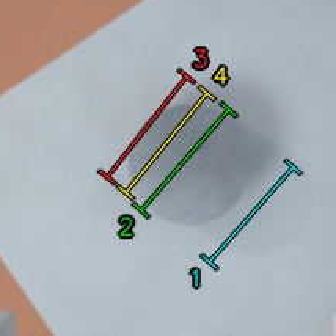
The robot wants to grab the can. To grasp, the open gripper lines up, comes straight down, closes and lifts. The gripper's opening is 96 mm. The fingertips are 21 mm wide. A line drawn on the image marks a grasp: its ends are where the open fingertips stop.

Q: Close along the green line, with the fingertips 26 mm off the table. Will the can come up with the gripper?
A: Yes.
